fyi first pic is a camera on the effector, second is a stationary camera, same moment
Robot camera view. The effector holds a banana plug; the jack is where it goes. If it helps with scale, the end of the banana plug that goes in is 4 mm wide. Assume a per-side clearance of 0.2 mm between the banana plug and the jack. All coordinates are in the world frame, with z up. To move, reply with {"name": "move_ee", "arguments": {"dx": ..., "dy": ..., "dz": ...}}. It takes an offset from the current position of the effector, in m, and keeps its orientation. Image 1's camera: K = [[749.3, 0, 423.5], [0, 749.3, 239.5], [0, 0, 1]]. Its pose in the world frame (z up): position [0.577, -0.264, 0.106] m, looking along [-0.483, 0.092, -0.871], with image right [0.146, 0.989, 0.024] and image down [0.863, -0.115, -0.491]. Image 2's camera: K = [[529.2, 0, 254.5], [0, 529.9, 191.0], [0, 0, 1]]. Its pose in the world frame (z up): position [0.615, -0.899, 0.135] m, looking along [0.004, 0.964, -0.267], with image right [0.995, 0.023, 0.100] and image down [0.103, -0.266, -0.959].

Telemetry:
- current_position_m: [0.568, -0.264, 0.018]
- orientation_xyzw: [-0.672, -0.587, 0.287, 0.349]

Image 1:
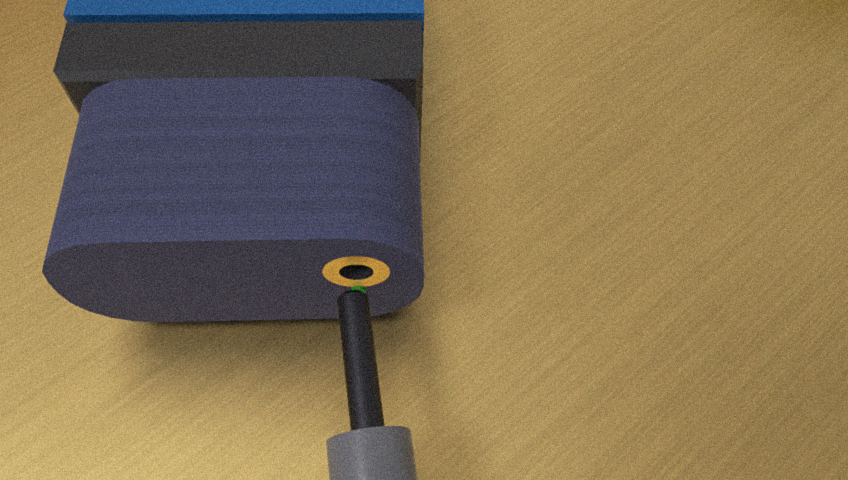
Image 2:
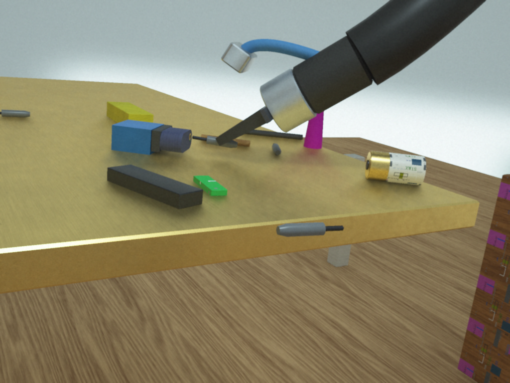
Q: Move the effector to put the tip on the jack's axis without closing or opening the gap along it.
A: {"name": "move_ee", "arguments": {"dx": 0.000, "dy": 0.000, "dz": 0.000}}
